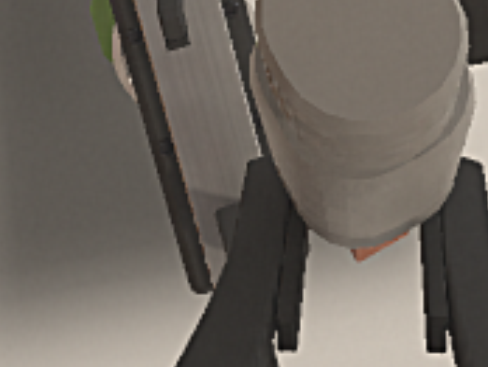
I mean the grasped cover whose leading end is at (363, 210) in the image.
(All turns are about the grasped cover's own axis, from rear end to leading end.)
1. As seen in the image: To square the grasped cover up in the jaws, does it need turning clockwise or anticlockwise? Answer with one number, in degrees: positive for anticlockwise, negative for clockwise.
-30

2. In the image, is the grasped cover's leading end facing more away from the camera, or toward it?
Away

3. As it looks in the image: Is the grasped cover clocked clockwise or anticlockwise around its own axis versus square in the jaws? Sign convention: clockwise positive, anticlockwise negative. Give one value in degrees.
-30
